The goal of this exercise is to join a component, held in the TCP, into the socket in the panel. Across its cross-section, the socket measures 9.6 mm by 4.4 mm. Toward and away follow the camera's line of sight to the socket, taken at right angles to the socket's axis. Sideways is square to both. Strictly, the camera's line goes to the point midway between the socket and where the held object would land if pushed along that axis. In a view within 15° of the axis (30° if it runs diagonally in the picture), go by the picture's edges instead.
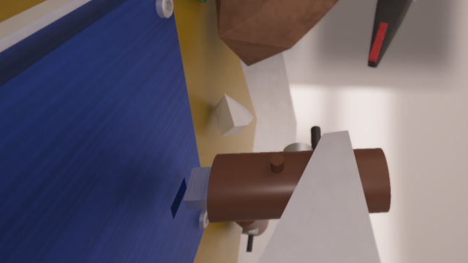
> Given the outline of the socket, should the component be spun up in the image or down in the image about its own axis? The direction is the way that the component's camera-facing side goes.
Up
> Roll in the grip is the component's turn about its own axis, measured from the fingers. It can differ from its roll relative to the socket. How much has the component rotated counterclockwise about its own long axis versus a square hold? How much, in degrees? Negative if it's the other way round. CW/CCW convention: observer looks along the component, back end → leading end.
17
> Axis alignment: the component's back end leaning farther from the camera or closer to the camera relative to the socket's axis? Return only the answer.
Farther
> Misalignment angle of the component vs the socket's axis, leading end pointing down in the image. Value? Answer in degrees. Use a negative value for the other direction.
3
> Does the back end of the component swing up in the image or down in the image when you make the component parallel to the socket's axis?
Down
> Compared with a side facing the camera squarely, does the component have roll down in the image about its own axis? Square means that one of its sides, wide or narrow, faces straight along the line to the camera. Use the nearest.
No
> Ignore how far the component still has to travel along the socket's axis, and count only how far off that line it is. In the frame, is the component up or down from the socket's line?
It's up from the line in the frame.
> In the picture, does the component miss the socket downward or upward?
It misses upward in the picture.
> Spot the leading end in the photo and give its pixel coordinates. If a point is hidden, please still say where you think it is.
(189, 188)
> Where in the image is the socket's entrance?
(179, 197)
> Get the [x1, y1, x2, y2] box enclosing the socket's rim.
[170, 176, 186, 219]
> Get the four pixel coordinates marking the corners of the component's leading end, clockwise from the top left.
(192, 168), (195, 177), (186, 208), (183, 200)
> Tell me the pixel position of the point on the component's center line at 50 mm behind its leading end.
(380, 179)
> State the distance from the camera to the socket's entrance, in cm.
10.5 cm
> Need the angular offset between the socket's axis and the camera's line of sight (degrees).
71°
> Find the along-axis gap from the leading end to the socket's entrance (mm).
2 mm
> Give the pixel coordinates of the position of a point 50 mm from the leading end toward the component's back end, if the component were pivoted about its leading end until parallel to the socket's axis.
(382, 190)
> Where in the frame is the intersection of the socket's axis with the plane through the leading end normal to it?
(189, 197)
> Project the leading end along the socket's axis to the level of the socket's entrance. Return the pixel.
(179, 188)
